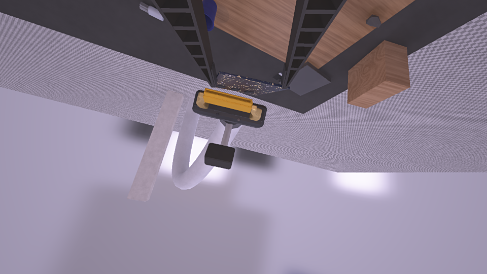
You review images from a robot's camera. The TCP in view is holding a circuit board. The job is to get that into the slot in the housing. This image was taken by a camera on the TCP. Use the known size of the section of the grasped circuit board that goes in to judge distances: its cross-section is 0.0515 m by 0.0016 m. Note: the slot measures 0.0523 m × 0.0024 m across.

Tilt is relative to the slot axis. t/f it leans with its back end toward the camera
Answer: true
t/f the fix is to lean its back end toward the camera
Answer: false
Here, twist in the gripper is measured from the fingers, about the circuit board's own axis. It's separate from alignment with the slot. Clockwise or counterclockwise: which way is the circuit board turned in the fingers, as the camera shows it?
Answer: clockwise
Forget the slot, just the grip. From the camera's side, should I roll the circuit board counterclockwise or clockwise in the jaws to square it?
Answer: counterclockwise
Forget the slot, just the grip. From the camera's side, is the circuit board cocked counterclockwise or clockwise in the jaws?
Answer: clockwise
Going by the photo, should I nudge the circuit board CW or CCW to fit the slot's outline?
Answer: Nudge it 8° CW.
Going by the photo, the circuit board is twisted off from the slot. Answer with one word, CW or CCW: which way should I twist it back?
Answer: CW
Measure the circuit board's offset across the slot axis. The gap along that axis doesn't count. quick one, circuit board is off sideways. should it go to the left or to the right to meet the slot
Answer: to the left
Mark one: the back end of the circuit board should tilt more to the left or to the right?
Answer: left
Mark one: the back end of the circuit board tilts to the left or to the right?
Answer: right
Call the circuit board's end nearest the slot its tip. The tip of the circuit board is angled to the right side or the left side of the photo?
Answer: It is angled to the left side.
